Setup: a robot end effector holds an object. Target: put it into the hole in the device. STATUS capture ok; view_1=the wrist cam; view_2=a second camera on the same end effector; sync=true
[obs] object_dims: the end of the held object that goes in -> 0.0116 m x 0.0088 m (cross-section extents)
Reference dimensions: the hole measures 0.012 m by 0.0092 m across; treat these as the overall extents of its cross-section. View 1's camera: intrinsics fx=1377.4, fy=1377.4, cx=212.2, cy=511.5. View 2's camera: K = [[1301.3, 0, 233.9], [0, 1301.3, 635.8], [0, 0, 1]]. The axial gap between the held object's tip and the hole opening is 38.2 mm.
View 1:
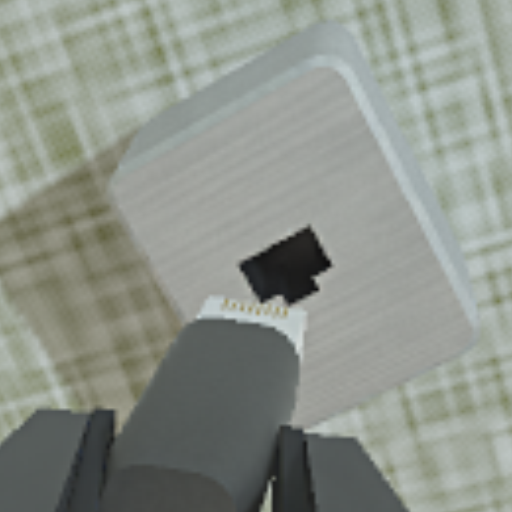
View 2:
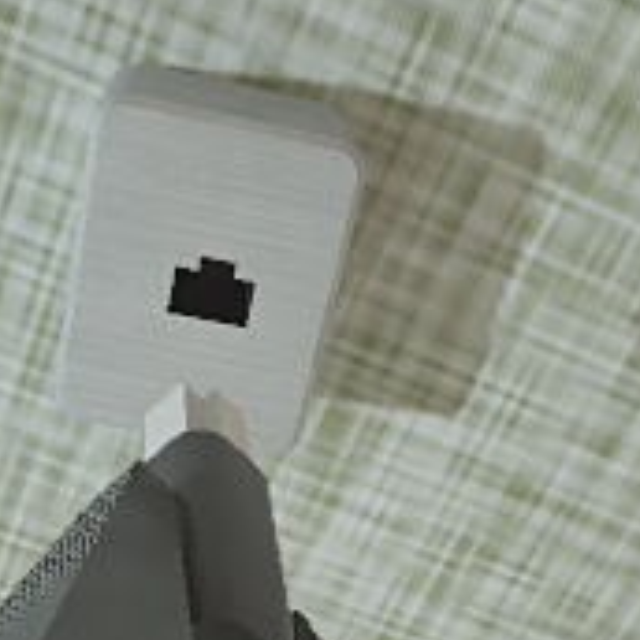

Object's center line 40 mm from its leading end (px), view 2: (212, 611)
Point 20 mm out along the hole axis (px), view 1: (278, 313)
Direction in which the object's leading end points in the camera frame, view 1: [0.18, -0.45, 0.87]
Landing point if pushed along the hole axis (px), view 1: (271, 234)

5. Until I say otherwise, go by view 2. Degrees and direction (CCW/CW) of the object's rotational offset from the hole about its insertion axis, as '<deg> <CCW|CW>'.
35 CW

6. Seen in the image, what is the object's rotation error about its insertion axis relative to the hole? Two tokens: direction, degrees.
clockwise 35

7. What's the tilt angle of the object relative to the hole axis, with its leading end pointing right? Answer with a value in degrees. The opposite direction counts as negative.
-3

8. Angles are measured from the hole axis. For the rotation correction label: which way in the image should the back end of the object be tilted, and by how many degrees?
Left, 3°
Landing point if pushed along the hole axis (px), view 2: (201, 329)
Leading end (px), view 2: (196, 428)
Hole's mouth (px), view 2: (211, 297)
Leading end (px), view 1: (255, 329)

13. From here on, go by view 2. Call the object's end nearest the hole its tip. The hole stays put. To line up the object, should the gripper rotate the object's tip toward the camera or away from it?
Rotate the tip 4° away from the camera.

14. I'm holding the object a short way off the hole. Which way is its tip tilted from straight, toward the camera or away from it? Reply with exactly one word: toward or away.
toward
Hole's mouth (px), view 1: (285, 265)
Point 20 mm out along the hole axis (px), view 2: (210, 342)

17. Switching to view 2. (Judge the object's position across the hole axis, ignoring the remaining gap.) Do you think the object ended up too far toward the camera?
No

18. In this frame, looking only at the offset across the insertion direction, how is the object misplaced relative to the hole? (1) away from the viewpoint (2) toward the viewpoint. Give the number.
1
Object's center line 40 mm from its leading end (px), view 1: (190, 474)

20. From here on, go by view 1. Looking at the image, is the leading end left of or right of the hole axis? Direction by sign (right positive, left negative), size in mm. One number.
-3

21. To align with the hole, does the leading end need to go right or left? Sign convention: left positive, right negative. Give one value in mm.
-3
